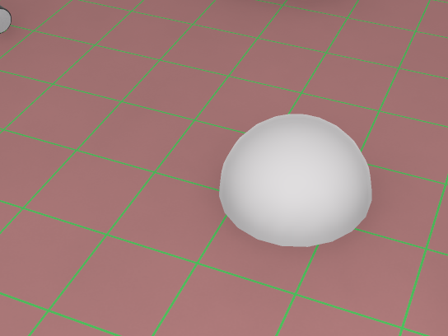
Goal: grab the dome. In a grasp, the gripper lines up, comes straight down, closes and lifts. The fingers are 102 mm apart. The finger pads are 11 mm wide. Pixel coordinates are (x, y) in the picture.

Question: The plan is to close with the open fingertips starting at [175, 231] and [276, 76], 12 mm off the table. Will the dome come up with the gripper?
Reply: No
